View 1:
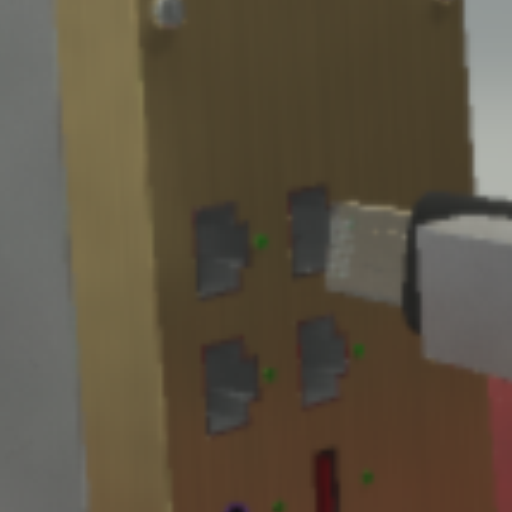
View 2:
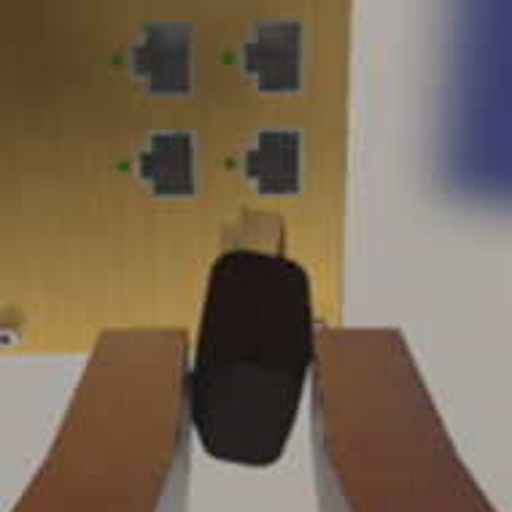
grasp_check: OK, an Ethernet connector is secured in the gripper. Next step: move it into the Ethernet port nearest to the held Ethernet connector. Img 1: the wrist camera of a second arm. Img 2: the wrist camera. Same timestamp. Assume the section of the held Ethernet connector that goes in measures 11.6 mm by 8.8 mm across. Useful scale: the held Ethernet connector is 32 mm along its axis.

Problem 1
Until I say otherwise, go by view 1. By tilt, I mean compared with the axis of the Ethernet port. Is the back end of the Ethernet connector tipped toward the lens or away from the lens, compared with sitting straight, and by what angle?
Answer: Away from the lens, 4.0°
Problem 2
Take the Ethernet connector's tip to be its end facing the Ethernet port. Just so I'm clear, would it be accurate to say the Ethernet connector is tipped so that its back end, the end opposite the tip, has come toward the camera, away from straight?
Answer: No
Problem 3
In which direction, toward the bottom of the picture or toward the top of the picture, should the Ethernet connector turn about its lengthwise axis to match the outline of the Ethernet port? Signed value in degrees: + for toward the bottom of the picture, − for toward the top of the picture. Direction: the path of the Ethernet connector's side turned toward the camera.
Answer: 11.1
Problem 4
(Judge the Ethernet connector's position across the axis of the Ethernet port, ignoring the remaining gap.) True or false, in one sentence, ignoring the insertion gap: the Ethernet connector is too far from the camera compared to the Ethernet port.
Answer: True, it is too far from the camera.
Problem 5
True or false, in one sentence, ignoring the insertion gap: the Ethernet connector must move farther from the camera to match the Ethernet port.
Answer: False, it must not move farther from the camera.
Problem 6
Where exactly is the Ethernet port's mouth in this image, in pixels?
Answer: [216, 250]
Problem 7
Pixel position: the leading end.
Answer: [343, 246]
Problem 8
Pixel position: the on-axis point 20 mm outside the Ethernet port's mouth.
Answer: [316, 266]
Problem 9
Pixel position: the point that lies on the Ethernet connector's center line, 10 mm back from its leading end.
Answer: [403, 256]
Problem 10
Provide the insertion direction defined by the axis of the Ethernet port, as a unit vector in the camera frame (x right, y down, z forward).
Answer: [-0.57, 0.03, 0.82]
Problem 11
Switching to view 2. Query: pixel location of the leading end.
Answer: [255, 244]
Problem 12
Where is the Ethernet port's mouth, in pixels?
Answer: [278, 163]
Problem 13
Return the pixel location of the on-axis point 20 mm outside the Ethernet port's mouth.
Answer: [288, 230]
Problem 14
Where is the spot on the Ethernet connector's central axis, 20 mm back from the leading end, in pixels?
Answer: [251, 337]
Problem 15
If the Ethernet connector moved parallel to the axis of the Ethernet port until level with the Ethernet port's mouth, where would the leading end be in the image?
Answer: [250, 173]
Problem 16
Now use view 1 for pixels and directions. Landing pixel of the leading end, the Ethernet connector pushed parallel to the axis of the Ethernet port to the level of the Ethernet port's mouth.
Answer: [241, 231]
